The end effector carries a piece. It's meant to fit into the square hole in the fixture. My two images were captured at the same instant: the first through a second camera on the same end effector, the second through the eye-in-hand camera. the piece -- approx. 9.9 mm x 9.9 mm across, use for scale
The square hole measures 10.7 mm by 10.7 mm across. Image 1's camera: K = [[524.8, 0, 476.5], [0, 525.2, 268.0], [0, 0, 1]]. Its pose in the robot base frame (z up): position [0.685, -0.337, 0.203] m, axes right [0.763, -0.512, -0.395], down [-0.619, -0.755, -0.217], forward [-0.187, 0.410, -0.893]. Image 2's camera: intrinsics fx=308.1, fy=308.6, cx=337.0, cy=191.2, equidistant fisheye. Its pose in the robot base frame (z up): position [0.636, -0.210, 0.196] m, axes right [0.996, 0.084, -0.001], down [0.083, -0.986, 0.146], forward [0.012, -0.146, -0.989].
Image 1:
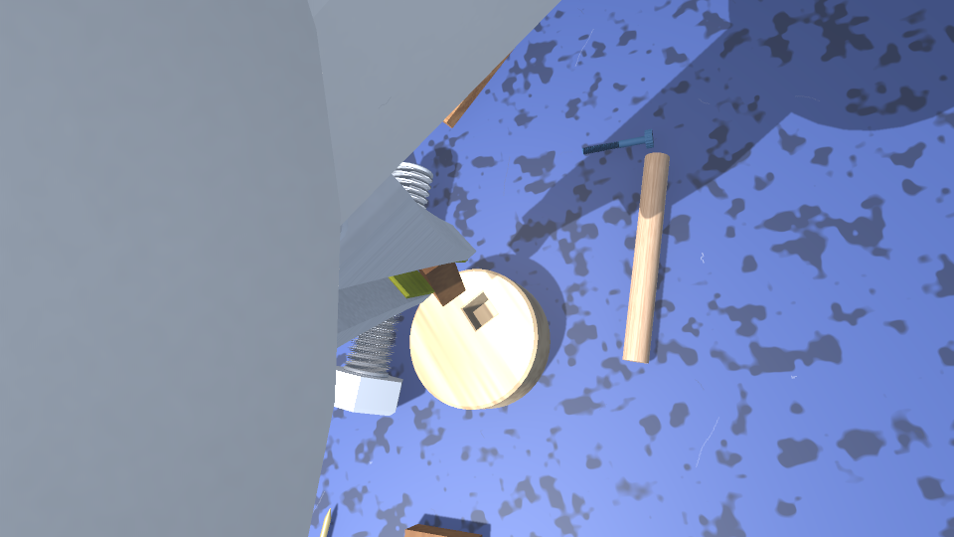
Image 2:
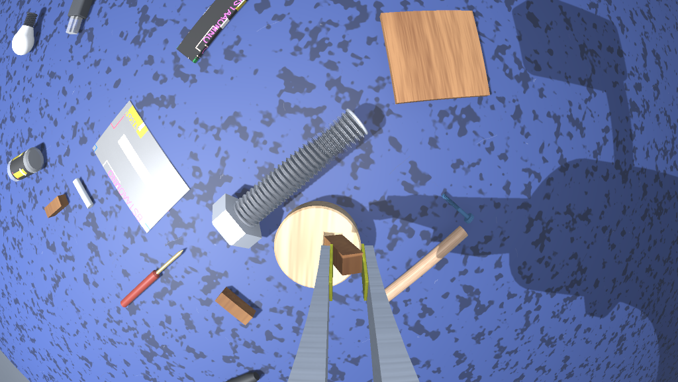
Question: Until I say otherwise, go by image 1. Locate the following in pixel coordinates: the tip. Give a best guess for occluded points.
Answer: (446, 288)
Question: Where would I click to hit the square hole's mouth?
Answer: (479, 310)
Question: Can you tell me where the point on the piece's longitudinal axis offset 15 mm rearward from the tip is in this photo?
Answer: (438, 271)
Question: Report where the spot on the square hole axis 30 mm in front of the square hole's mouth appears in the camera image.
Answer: (444, 297)
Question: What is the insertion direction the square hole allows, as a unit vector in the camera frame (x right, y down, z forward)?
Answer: [0.39, 0.22, 0.89]
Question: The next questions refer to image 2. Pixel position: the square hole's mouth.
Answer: (332, 241)
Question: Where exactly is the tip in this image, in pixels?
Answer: (333, 244)
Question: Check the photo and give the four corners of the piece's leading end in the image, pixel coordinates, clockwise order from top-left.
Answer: (324, 236), (341, 234), (341, 251), (324, 253)
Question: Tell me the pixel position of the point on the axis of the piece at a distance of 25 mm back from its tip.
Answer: (350, 261)
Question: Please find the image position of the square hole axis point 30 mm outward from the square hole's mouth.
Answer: (331, 259)
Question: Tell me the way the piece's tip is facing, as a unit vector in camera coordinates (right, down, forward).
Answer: [-0.32, -0.17, 0.93]
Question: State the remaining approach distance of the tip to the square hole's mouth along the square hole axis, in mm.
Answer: 22.2 mm
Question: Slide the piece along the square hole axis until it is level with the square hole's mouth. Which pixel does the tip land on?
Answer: (333, 232)
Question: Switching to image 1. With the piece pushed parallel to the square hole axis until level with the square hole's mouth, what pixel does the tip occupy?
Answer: (471, 298)
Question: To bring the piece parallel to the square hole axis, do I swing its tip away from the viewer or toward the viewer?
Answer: toward
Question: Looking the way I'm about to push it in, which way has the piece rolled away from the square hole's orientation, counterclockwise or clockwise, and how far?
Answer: Counterclockwise, 5°.
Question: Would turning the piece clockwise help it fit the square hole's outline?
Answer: Yes.
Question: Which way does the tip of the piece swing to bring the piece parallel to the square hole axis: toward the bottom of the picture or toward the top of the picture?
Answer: up
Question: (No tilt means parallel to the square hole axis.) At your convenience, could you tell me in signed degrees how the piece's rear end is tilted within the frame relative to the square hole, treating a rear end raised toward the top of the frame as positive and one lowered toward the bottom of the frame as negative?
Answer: +16°
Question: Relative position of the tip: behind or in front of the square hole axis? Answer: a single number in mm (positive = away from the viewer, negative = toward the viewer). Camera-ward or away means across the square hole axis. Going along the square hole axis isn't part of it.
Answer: +4.8
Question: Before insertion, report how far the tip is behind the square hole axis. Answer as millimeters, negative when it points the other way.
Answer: +4.8
